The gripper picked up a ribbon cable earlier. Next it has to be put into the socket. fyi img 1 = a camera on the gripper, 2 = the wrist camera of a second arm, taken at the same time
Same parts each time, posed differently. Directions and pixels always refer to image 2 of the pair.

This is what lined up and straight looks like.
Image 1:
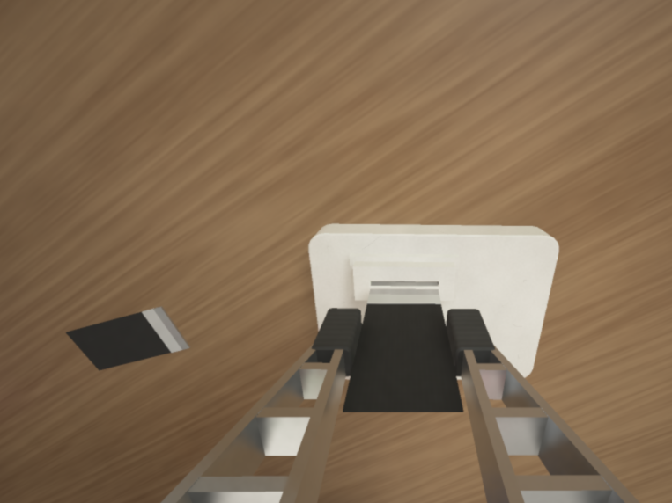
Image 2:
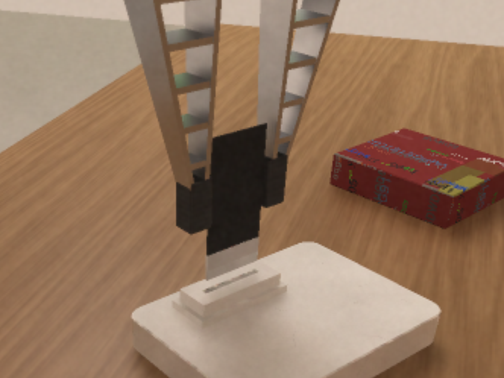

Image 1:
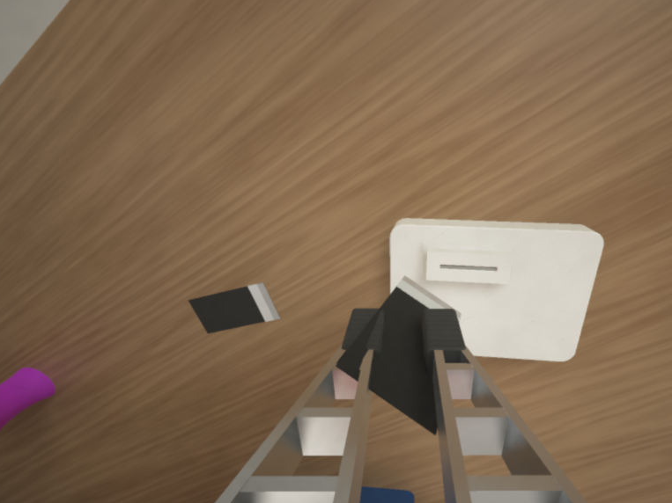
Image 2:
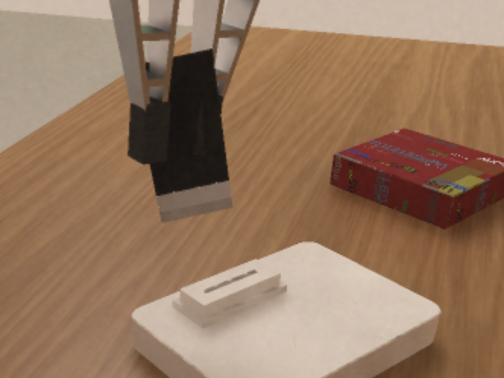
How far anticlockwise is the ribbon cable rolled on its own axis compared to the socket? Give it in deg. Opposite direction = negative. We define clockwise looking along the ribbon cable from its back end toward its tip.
-30
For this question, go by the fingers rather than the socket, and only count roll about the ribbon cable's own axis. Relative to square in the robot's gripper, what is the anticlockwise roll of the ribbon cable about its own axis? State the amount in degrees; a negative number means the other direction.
-30
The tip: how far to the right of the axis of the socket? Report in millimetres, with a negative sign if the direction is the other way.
-13
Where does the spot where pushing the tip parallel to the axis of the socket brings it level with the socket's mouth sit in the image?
[195, 292]
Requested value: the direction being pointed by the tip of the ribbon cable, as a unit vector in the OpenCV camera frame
[0.16, 0.75, 0.65]
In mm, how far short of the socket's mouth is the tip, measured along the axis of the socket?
31 mm

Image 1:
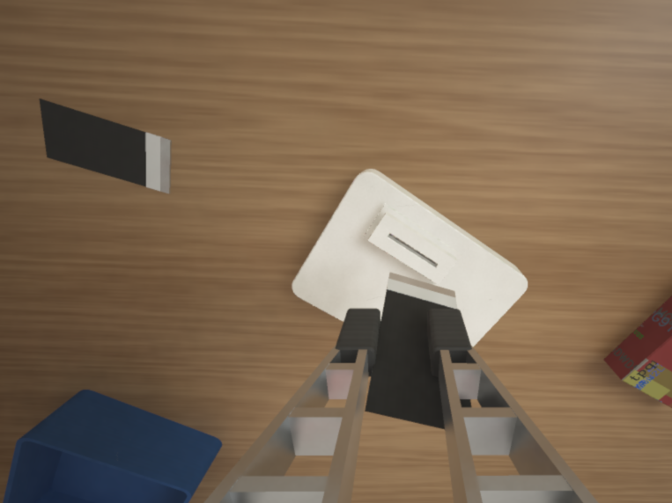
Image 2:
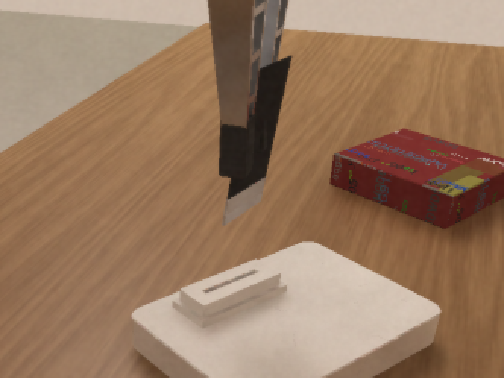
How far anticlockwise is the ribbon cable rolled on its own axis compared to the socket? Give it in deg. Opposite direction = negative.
16
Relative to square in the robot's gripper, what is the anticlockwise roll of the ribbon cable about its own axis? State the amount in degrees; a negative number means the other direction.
-17
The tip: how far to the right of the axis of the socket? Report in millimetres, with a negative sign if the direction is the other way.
2
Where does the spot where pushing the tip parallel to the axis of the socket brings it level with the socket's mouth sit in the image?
[238, 278]
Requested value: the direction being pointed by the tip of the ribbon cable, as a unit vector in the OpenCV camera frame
[-0.12, 0.74, 0.67]
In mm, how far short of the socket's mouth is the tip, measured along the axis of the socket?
26 mm

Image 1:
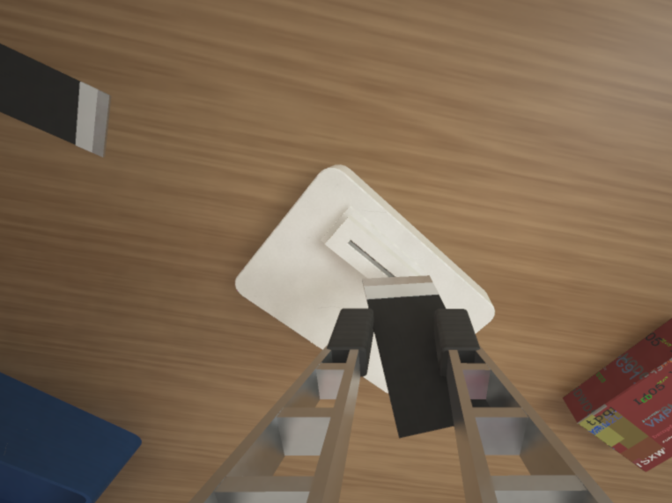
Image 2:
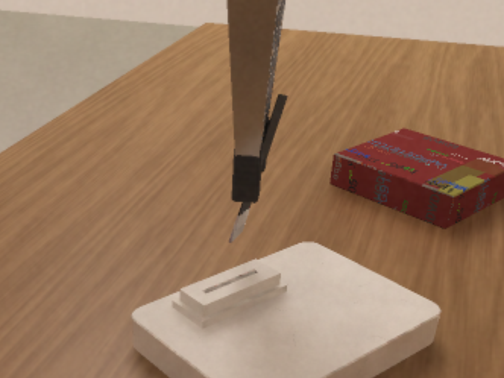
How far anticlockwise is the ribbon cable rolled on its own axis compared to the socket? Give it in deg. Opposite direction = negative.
36
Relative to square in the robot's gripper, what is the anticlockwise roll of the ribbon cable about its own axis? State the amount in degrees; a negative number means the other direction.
-9
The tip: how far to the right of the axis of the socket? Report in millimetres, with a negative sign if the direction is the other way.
1
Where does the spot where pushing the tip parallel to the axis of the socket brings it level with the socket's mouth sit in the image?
[233, 268]
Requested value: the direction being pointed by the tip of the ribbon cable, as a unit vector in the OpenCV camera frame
[-0.29, 0.88, 0.39]
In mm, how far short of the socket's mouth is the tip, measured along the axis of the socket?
14 mm

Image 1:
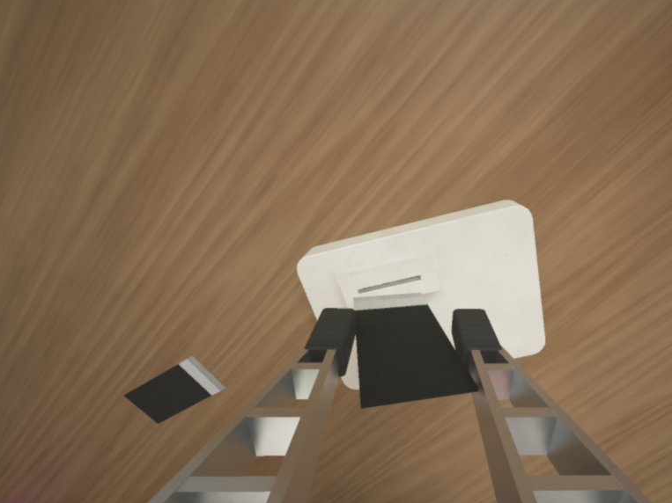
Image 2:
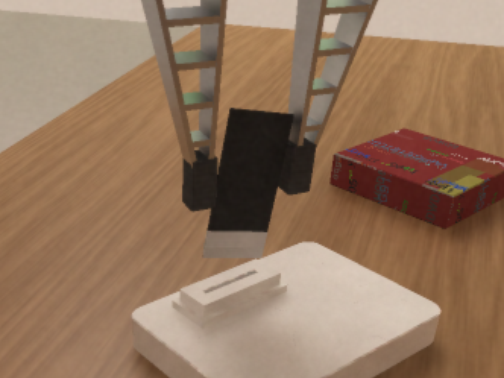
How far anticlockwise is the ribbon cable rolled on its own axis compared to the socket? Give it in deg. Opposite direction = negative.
-15
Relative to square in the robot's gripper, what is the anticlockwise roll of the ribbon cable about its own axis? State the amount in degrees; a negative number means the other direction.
0
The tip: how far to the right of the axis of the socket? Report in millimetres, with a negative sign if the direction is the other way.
0
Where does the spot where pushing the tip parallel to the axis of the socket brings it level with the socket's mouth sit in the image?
[231, 280]
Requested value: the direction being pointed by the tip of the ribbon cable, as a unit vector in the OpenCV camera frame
[-0.16, 0.86, 0.48]
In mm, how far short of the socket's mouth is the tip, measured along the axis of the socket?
10 mm
